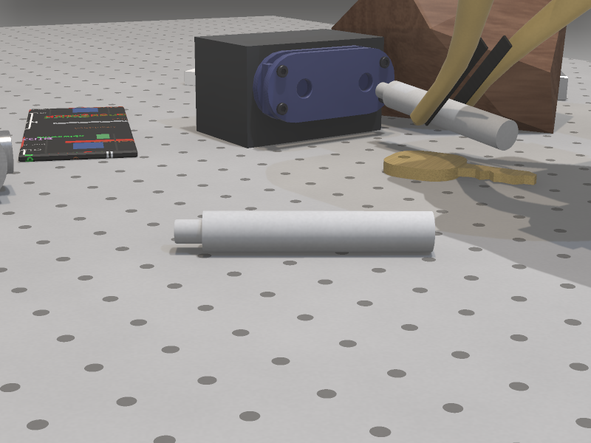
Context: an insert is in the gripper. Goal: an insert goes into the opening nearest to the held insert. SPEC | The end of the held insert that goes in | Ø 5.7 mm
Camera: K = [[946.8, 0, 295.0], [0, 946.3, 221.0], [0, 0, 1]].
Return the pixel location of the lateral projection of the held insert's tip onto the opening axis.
[381, 85]
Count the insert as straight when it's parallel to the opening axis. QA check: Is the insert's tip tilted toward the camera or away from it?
The tip is tilted 2° toward the camera.
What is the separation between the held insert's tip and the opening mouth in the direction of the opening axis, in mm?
8.7 mm
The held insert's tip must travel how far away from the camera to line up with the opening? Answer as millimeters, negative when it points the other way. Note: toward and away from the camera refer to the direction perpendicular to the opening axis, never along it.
-0.3
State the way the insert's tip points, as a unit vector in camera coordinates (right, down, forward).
[-0.57, -0.34, 0.75]
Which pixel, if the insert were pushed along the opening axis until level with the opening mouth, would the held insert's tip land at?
[365, 86]
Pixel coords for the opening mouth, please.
[366, 82]
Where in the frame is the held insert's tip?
[381, 90]
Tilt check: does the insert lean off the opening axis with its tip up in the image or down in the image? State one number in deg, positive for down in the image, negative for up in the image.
-5
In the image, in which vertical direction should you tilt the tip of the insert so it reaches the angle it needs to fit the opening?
Down
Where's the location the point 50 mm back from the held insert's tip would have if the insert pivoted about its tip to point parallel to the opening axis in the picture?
[484, 111]
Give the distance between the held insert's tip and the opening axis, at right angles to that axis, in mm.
1.6 mm
